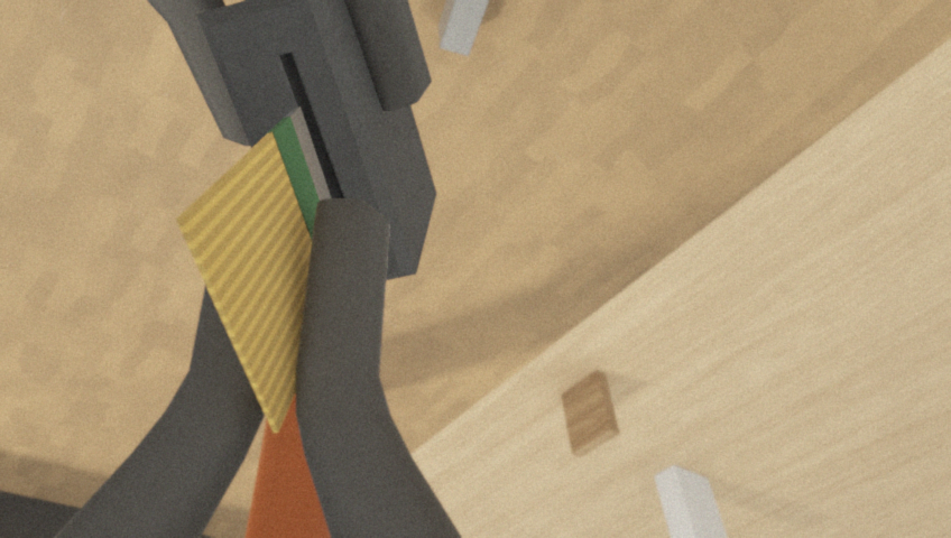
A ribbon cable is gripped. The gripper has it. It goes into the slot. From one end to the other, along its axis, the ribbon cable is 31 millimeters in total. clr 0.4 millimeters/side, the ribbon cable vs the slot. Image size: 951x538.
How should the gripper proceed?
Roll the ribbon cable 2 degrees counterclockwise, as seen from its rear end. Move the ribbon cable 2 mm left and 5 mm up in the image. Then slide it straight in.
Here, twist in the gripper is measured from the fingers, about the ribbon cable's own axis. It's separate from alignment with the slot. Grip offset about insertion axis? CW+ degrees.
-11°
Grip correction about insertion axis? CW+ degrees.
+11°
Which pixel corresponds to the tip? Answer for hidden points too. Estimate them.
(325, 189)
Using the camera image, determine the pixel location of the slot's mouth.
(316, 140)
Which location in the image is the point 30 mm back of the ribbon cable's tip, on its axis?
(237, 325)
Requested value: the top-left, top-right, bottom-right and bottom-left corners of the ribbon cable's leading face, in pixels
(294, 109), (300, 107), (352, 262), (347, 263)
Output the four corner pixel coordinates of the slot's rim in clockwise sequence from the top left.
(278, 55), (290, 52), (349, 216), (338, 218)
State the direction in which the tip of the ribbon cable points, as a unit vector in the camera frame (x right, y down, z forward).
[0.04, -0.47, 0.88]
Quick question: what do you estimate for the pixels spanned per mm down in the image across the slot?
8.0
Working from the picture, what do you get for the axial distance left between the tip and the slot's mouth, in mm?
5 mm
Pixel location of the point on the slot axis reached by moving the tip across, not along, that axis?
(305, 151)
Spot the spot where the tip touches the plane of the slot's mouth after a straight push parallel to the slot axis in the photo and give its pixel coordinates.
(334, 176)
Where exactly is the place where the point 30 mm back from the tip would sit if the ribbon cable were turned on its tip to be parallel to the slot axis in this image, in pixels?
(236, 317)
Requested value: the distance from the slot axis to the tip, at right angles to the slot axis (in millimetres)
5 mm
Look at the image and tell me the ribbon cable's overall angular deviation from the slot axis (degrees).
2 degrees
